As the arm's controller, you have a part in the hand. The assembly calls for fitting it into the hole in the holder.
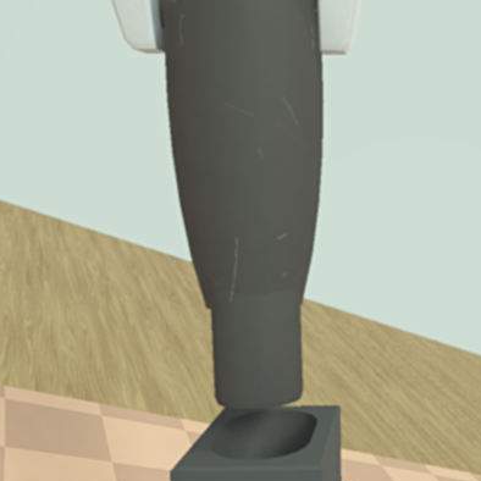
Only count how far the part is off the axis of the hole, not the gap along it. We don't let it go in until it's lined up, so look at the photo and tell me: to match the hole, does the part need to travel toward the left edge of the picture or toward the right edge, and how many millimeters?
Toward the right edge, 1.1 mm
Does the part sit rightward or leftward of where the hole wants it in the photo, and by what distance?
Leftward, 1.1 mm
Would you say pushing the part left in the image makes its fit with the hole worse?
Yes
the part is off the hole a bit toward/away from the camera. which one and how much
away, 3.2 mm
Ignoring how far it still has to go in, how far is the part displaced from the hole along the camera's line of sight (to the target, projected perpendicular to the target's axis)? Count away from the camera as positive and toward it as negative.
+3.2 mm
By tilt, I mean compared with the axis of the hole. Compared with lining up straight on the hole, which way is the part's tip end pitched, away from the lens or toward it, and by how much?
Toward the lens, 3°
